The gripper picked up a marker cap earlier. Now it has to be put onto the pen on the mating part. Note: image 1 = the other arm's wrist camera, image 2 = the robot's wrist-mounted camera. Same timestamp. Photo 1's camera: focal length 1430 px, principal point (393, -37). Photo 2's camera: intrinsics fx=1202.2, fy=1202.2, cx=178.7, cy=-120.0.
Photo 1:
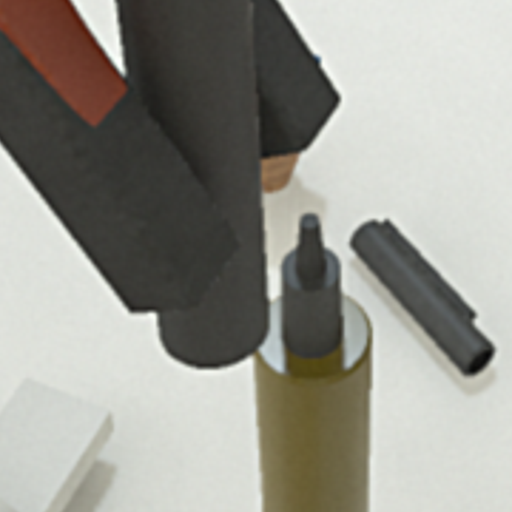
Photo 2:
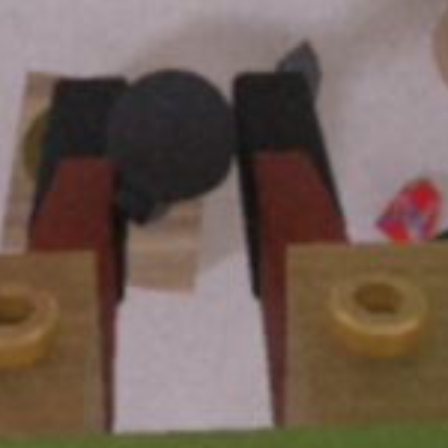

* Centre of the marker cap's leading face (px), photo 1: (214, 326)
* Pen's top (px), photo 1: (309, 220)
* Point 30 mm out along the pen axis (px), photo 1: (305, 6)
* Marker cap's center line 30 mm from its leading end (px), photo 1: (192, 95)
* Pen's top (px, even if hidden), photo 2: (58, 140)
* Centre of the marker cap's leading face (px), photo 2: (191, 152)
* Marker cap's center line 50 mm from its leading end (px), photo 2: (172, 135)
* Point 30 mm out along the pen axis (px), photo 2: (30, 117)
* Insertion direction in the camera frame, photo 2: [0.00, 0.28, 0.96]
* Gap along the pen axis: 0.4 mm
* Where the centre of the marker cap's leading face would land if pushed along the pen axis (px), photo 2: (191, 152)
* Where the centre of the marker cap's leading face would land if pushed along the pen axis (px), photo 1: (214, 329)
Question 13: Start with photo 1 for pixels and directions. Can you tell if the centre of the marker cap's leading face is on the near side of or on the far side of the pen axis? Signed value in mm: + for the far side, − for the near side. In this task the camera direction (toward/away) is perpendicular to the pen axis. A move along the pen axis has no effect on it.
-13.3
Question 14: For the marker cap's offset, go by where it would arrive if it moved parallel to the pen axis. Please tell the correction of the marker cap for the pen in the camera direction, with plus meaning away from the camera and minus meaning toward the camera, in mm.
+13.3 mm
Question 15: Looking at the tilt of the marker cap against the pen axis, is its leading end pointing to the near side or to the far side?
Near side
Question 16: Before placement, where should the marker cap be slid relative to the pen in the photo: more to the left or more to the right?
It should be slid more to the right.
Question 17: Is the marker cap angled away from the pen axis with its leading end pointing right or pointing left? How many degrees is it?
Right, 0.5°
